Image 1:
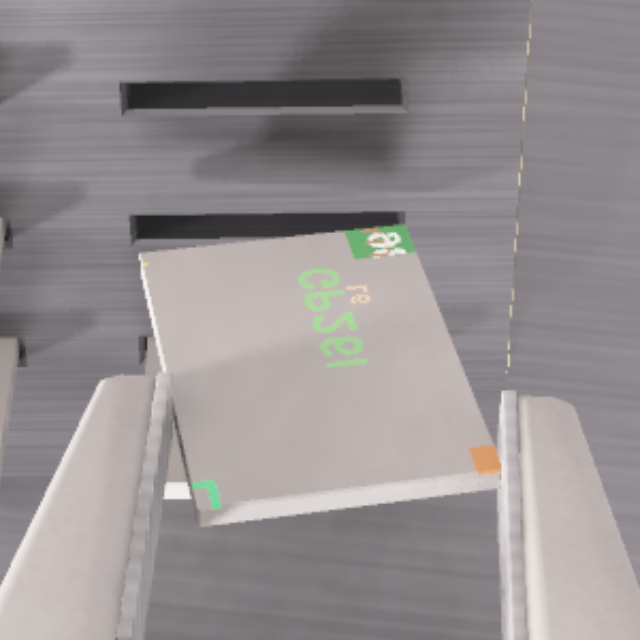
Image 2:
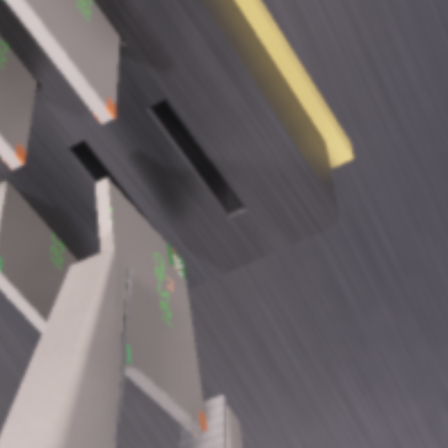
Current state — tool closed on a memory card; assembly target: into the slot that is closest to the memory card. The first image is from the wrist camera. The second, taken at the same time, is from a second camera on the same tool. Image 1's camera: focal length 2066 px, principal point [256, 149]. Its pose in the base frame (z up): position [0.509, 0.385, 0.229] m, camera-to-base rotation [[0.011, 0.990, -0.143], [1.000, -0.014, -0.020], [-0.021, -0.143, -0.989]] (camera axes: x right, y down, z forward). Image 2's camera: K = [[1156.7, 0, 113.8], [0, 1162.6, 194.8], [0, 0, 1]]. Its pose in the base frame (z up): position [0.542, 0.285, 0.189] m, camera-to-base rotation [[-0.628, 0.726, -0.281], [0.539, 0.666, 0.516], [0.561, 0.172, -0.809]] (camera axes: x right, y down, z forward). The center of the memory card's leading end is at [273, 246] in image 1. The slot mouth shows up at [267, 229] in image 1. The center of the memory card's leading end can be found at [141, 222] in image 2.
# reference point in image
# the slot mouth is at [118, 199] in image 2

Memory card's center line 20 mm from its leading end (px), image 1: [319, 395]
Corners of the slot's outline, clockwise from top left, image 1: [134, 218], [400, 215], [399, 239], [136, 242]
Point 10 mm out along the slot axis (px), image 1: [267, 298]
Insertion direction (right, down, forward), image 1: [0.01, -0.59, 0.81]
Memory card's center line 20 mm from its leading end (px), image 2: [153, 327]
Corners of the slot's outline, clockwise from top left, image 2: [68, 150], [83, 142], [165, 245], [150, 251]
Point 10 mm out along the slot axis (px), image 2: [116, 239]
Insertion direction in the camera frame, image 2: [0.03, -0.63, 0.78]
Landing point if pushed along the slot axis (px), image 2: [141, 191]
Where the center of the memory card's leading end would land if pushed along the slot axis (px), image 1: [273, 194]

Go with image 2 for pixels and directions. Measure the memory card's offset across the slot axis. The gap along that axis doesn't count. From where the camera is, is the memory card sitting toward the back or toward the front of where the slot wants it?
front

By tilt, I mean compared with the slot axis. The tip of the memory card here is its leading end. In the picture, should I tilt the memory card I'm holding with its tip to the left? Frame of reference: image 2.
No

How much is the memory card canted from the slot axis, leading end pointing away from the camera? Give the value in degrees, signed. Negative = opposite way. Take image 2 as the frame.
-9

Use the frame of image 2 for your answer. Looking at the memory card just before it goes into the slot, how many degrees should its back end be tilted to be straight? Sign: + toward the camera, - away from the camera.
+9°

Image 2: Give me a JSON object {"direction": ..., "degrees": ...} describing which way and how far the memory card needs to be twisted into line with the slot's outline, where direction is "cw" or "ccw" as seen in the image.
{"direction": "ccw", "degrees": 2}

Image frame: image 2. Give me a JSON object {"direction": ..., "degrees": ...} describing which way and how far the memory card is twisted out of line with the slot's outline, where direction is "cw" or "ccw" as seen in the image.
{"direction": "cw", "degrees": 2}
